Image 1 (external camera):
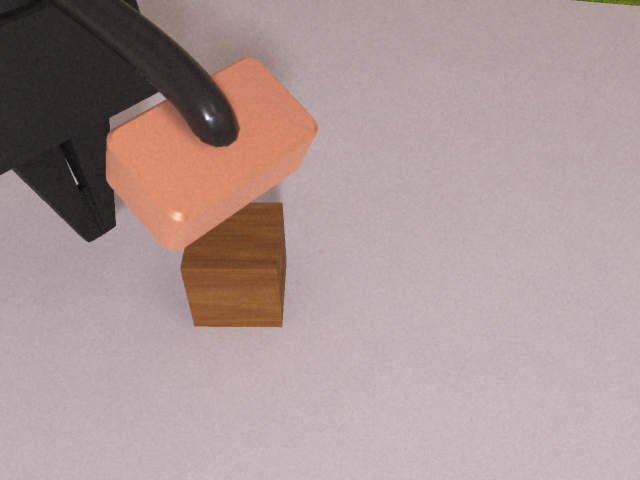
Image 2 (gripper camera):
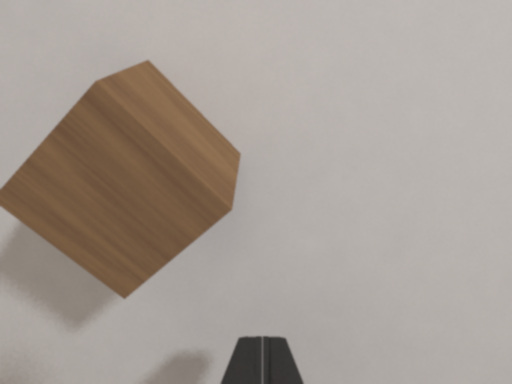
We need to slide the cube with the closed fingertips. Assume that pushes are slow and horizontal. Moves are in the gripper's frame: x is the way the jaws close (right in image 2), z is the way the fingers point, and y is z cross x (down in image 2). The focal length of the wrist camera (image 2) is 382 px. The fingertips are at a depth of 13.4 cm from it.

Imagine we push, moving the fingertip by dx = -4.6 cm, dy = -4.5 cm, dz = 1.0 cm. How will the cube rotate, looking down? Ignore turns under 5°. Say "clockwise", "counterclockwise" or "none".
clockwise

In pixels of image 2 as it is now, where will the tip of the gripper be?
[107, 226]

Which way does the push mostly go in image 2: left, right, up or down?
left

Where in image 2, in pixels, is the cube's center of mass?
[137, 172]
